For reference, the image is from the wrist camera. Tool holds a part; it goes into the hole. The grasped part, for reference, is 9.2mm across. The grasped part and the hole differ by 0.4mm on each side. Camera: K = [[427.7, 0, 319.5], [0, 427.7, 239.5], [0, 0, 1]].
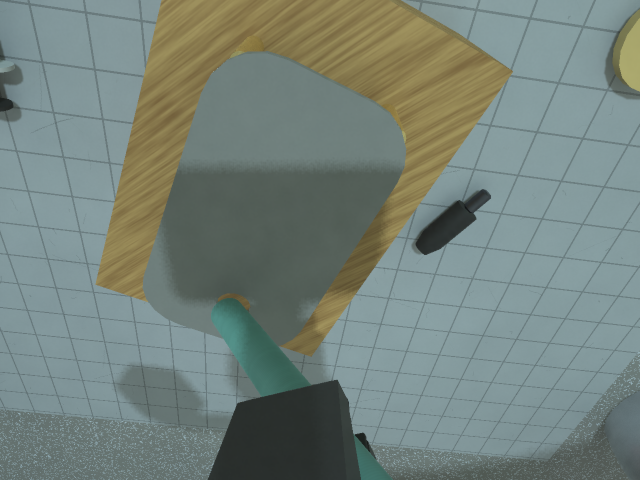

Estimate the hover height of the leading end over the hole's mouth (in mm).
7 mm

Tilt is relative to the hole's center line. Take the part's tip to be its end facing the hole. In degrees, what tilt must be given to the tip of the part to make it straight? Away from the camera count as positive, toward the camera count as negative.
-25.5°

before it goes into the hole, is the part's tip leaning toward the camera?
no

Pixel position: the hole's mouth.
(233, 306)

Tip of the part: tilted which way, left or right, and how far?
24.1° to the left

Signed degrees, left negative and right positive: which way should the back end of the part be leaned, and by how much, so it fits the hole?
-24.1°

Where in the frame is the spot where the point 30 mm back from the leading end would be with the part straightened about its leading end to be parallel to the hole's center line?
(200, 410)

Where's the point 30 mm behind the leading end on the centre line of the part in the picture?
(269, 369)

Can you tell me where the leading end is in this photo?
(227, 313)

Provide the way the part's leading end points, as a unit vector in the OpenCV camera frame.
[-0.49, -0.27, 0.83]

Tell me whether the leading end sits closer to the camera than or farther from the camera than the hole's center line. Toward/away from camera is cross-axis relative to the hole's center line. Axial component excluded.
closer

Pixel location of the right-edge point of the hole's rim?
(249, 310)

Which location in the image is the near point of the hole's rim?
(236, 294)

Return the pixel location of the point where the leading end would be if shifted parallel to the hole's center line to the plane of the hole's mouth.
(231, 297)
